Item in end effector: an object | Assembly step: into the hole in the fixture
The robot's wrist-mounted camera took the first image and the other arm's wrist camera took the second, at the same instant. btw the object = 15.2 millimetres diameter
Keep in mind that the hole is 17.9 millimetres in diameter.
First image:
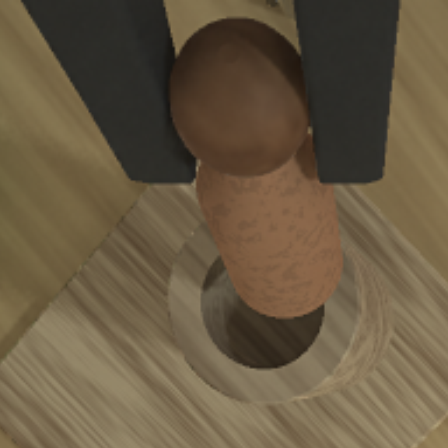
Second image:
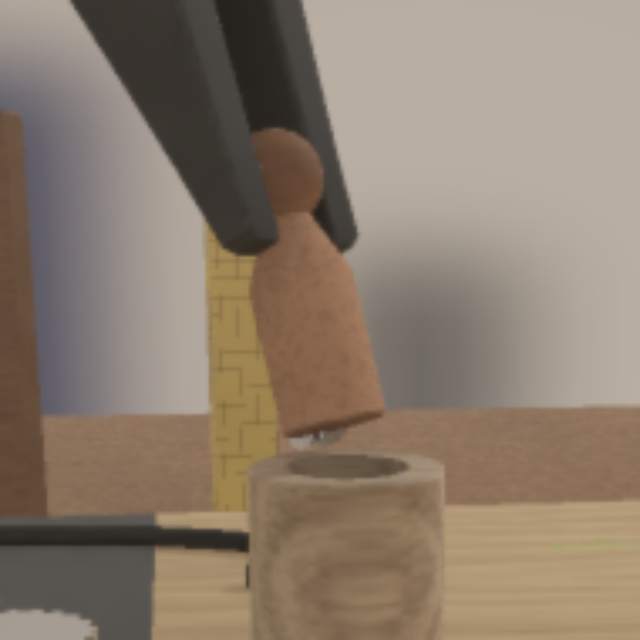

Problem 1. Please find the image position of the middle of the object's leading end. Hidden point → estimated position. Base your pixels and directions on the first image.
(286, 264)
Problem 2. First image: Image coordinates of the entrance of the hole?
(262, 304)
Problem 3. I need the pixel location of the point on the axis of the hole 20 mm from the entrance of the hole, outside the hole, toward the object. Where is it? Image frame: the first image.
(223, 294)
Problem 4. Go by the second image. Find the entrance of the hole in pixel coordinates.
(346, 466)
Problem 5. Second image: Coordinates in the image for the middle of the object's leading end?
(335, 426)
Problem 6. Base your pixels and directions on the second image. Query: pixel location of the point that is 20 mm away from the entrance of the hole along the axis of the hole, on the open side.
(344, 322)
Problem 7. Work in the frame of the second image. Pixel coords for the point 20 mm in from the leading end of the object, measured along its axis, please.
(302, 289)
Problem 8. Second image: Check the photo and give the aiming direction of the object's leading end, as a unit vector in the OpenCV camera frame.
[0.23, 0.97, 0.05]
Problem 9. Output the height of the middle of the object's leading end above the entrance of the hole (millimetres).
5
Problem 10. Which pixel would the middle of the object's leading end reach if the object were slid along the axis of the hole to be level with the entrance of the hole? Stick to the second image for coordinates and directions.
(335, 458)
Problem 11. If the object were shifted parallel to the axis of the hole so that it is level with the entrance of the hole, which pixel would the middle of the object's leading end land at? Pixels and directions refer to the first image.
(293, 267)
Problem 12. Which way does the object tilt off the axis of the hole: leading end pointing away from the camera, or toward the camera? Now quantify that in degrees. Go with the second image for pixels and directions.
15 degrees toward
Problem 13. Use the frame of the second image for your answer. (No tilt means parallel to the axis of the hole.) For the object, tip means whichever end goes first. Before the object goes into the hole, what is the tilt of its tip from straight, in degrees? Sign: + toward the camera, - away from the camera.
+15°
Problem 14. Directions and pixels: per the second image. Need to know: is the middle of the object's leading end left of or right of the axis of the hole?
left
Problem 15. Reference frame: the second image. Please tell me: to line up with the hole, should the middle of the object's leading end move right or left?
right
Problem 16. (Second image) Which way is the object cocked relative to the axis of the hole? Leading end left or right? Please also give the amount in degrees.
13 degrees right
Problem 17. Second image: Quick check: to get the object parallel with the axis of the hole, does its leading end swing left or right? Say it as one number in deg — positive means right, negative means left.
-13
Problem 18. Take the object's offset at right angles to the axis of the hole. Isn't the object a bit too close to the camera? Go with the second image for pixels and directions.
No
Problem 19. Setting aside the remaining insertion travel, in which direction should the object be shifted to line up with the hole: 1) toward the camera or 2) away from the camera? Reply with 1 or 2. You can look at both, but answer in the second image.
1
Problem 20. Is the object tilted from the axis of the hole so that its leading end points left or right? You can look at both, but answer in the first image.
left
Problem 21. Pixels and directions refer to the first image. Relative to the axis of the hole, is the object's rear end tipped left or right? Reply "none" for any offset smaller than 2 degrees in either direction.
right
